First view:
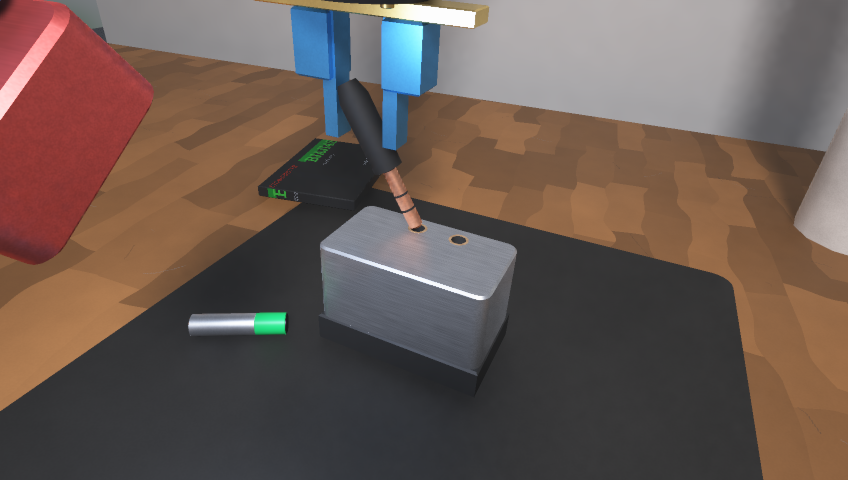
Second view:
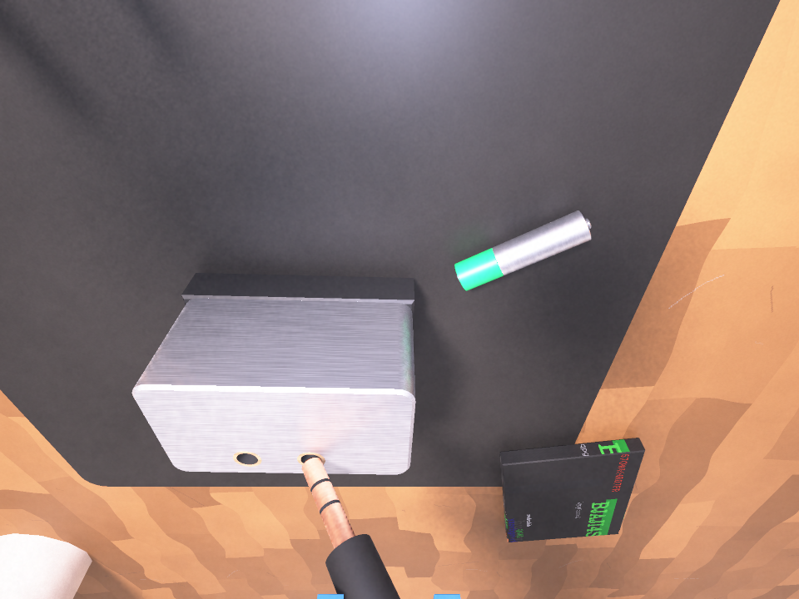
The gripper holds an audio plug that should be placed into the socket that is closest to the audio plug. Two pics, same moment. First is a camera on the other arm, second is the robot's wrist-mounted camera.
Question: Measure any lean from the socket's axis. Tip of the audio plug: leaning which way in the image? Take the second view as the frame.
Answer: Left

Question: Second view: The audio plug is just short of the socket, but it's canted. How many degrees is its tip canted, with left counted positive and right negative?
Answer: +28°

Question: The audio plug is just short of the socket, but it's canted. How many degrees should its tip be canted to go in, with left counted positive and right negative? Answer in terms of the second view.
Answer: -28°

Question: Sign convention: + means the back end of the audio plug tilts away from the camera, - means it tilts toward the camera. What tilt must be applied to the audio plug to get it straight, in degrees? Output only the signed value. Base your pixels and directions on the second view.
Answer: +9

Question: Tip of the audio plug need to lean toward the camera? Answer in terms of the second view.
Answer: Yes

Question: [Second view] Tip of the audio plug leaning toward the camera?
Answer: No
